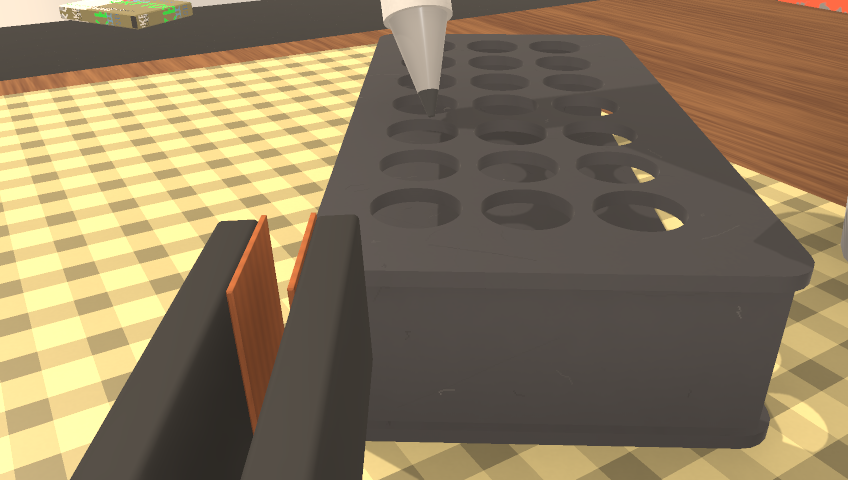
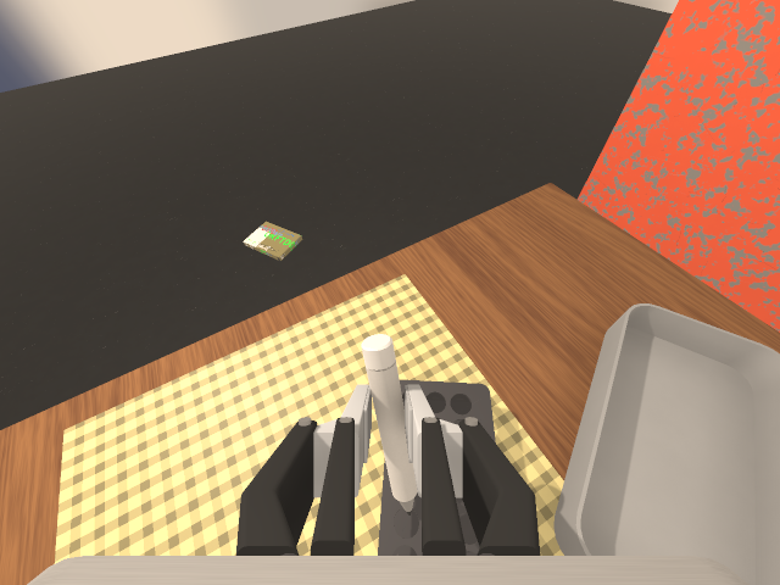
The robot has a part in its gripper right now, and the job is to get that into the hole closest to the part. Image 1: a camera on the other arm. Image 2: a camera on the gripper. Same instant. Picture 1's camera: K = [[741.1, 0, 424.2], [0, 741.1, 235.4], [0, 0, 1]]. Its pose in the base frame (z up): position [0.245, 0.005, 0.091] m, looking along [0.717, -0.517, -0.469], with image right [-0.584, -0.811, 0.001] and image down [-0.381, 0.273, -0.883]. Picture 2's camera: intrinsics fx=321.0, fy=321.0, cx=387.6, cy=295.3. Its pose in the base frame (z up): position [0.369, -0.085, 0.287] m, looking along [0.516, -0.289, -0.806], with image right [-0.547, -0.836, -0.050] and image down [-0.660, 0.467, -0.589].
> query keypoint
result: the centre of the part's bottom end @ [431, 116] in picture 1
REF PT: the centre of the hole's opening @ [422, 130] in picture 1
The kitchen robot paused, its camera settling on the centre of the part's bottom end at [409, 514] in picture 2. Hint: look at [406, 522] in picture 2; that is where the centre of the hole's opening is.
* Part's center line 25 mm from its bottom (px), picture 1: [416, 10]
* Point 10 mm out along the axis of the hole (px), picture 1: [422, 87]
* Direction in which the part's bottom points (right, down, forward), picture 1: [0.13, 0.99, -0.07]
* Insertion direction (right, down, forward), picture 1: [0.00, 0.88, 0.47]
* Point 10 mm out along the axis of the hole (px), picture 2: [406, 522]
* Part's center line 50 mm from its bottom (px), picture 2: [398, 457]
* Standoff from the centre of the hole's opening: 2 mm
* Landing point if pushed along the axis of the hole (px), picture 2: [409, 514]
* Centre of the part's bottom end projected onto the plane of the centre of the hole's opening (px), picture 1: [431, 124]
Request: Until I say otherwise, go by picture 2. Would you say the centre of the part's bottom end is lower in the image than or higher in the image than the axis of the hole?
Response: Higher
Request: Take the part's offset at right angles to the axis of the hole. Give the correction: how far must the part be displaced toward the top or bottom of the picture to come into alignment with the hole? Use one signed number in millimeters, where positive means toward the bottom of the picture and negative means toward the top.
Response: +4 mm
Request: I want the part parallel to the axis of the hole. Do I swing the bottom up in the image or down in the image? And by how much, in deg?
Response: Up, 32.1 degrees
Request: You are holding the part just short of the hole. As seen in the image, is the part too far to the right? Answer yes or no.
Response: Yes
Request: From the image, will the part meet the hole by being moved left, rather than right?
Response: Yes
